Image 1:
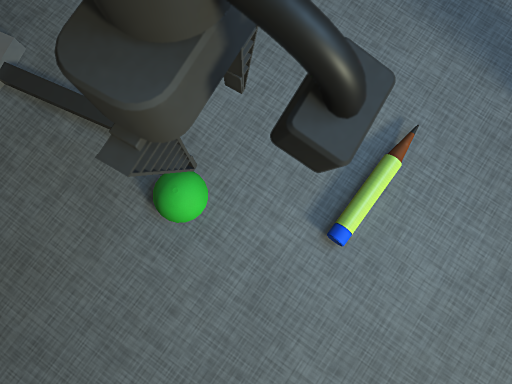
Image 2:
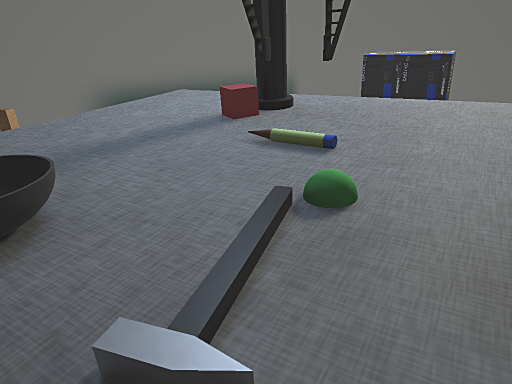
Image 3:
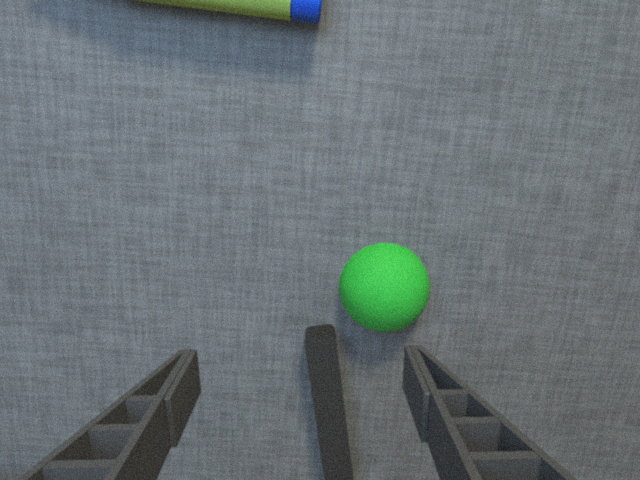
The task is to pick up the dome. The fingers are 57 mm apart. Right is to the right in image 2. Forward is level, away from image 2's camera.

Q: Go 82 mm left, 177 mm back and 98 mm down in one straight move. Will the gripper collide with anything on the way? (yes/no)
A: no
